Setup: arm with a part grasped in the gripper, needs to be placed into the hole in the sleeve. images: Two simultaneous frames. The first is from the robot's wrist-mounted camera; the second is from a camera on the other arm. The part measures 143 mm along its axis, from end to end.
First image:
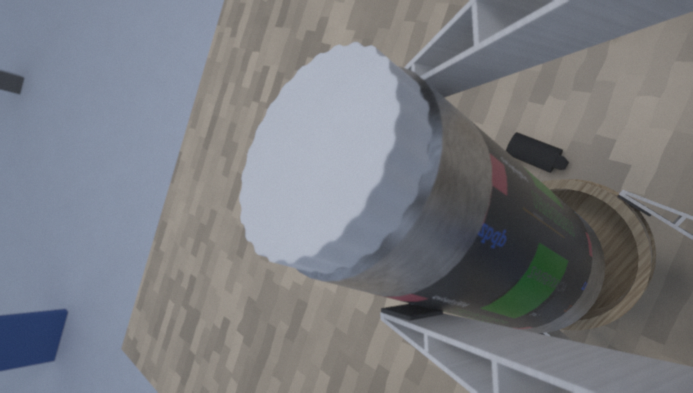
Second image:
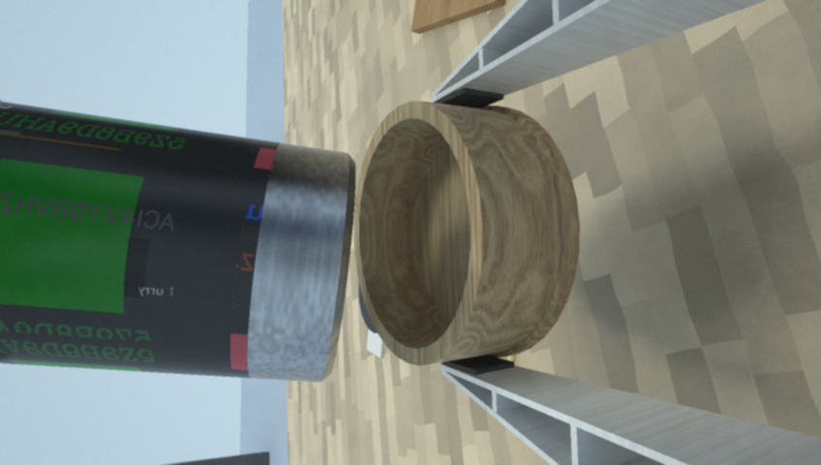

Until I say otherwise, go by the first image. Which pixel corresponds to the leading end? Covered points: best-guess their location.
[532, 265]

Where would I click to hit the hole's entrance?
[558, 254]

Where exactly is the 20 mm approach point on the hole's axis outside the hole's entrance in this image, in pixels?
[550, 258]

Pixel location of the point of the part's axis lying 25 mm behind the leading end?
[509, 253]

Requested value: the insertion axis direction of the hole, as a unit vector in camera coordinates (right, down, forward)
[0.60, 0.02, 0.80]

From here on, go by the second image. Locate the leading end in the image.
[340, 266]

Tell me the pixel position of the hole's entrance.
[403, 233]

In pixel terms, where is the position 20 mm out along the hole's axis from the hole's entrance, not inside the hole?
[338, 234]

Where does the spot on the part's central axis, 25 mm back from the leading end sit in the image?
[247, 256]

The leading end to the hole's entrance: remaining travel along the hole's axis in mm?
18 mm

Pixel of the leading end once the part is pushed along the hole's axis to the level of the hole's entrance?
[398, 262]

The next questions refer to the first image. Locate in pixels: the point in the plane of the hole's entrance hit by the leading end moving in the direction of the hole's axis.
[540, 261]

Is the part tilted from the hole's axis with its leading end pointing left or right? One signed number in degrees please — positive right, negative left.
9

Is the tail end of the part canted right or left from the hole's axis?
Left

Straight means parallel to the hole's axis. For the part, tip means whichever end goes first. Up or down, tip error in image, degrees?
Down 17°

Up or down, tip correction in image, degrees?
Up 17°

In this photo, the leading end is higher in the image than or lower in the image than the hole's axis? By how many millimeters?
4 mm lower

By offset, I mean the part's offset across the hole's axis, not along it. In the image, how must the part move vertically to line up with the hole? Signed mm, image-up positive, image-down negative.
+4 mm

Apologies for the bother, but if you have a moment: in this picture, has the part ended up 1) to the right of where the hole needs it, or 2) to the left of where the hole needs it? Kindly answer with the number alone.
2

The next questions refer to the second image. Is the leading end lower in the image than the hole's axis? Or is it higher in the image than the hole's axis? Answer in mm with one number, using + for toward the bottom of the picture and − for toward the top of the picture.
9

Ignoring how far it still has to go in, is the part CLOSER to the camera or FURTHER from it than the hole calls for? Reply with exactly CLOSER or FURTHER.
FURTHER
